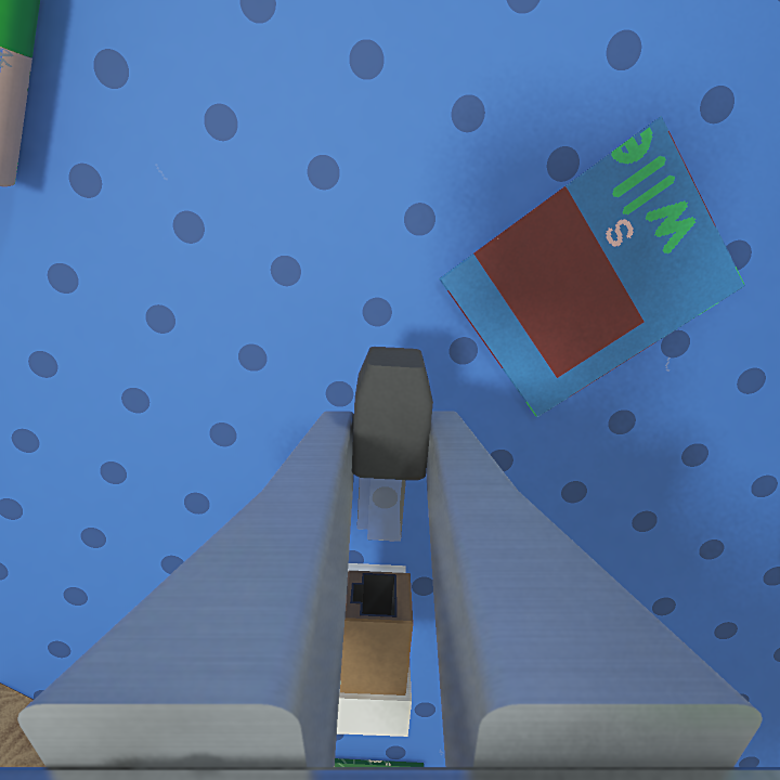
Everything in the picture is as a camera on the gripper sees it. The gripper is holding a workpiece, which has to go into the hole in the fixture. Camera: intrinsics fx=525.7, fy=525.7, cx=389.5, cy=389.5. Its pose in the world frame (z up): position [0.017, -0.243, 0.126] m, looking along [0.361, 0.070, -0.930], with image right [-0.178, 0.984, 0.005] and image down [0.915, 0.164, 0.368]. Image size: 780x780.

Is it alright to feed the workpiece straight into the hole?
Yes. It's lined up and straight, so slide it straight in.

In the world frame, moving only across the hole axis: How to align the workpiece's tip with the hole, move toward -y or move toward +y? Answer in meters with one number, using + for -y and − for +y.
0.000

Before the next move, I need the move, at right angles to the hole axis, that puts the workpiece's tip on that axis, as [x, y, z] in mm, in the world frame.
[0.0, 0.0, 0.0]

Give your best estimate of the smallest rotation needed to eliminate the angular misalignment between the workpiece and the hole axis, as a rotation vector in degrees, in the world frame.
[0, 0, 0]

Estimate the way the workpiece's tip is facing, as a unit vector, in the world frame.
[0.99, 0.12, 0.00]
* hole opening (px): (378, 594)
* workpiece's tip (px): (384, 523)
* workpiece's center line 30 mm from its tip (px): (393, 388)
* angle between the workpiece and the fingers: 98.0°
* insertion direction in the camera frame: [-0.06, 0.93, 0.37]
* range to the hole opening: 12.4 cm
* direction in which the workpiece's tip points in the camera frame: [-0.06, 0.93, 0.37]
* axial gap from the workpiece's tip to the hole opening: 0.019 m
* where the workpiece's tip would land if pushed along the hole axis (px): (379, 594)
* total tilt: 0.2°
